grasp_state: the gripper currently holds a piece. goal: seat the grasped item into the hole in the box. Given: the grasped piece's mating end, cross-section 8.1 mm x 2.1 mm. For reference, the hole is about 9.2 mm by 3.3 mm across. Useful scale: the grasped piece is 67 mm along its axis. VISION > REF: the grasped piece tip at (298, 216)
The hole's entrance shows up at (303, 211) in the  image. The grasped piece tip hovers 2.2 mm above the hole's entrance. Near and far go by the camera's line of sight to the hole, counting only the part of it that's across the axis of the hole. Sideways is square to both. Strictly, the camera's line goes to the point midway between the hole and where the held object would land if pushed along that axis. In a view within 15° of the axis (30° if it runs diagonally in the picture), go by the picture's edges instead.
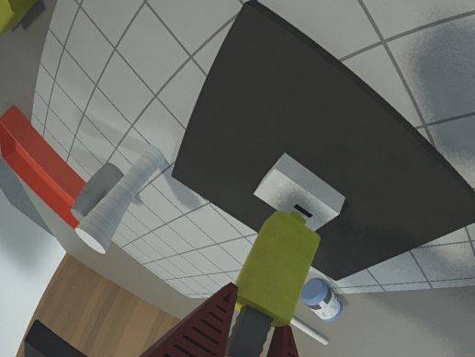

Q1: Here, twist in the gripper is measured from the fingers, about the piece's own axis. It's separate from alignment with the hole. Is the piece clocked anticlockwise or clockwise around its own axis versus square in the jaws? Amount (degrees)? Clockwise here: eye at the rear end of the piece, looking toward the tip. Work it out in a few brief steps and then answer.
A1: Across its tip, its midline runs from (291, 211) to (305, 220)
Square in the fingers, that would run from (292, 210) to (303, 221)
So it's rolled about 14° anticlockwise
So: 14 degrees anticlockwise

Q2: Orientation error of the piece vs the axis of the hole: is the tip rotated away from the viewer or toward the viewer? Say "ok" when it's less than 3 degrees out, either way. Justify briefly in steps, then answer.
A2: If it were straight, the piece would be seen about 54° from end-on
It's seen about 54° from end-on
Its rear end leans 54 - 54 = 0°
So: ok

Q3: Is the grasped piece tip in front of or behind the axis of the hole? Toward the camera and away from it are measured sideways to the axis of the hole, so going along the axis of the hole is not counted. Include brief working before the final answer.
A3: Tip at (298, 216), hole at (303, 211)
Gap along the axis ≈ 2.2 mm
Pushed straight in, it lands at (299, 212)
Its miss has a component of 2.7 px away from the viewer
Scale that way ≈ 1.34 px/mm
Offset = 2.7 / 1.34 = 2.0 mm
So: Behind

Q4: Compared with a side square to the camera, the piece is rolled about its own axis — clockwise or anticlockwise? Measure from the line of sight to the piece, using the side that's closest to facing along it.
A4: Clockwise
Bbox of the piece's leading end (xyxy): [290, 210, 306, 221]
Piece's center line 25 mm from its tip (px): (277, 262)
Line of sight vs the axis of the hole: 53 degrees
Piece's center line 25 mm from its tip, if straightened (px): (277, 262)
